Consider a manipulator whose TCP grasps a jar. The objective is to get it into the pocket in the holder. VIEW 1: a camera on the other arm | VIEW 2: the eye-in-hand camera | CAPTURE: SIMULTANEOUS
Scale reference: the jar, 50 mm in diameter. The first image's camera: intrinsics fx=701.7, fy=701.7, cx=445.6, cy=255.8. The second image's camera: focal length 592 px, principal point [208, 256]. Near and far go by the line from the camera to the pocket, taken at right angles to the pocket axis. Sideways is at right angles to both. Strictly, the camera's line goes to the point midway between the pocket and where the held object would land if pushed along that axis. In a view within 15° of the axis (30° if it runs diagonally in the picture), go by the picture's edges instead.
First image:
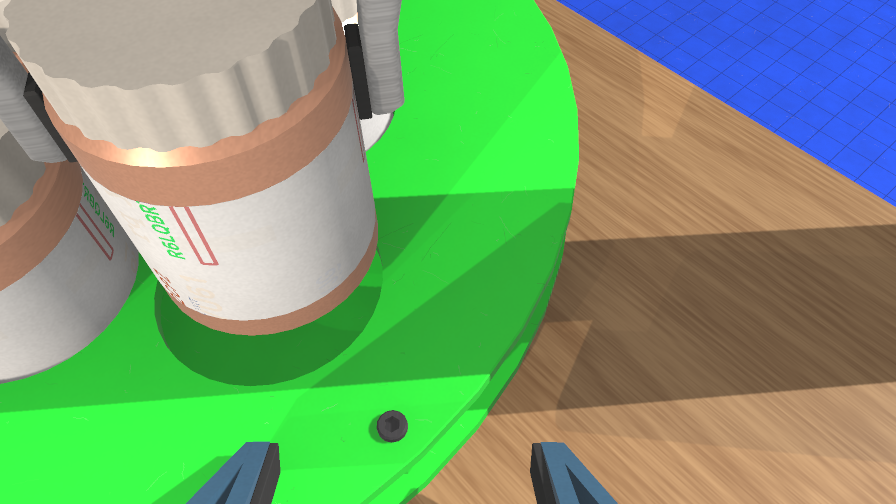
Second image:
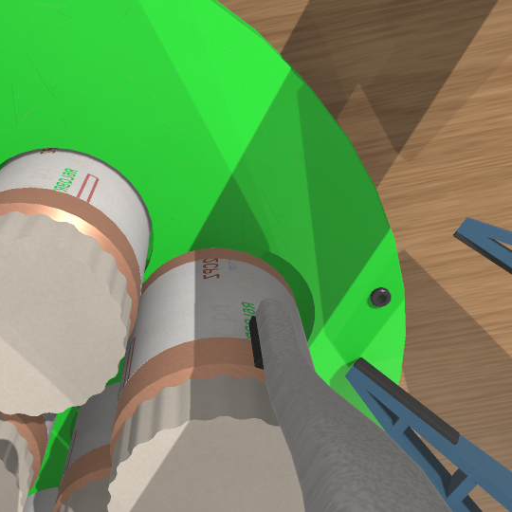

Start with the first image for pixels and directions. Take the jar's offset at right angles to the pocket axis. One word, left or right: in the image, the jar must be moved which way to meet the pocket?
left
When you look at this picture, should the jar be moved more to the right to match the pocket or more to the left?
left
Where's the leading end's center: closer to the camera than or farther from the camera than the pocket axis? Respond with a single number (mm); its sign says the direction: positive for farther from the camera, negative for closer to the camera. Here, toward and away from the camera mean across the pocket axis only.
5.8
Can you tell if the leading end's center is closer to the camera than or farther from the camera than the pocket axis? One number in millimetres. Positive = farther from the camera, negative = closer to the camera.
5.8
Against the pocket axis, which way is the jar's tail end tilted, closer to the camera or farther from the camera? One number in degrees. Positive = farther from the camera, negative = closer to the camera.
0
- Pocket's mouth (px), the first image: [269, 280]
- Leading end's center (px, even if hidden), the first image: [271, 243]
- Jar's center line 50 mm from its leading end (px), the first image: [206, 78]
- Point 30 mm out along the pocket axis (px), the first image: [234, 199]
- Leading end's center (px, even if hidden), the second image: [214, 317]
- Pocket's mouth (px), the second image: [231, 319]
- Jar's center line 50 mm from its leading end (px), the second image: [221, 436]
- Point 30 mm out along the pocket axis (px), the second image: [237, 380]
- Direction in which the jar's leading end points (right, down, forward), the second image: [-0.02, -0.46, 0.89]
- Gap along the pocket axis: 5.2 mm
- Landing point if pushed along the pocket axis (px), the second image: [214, 308]
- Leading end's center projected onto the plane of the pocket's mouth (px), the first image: [276, 256]
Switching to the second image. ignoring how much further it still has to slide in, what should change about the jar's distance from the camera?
make it farther
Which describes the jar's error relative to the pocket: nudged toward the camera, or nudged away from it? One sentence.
It's nudged toward the camera.
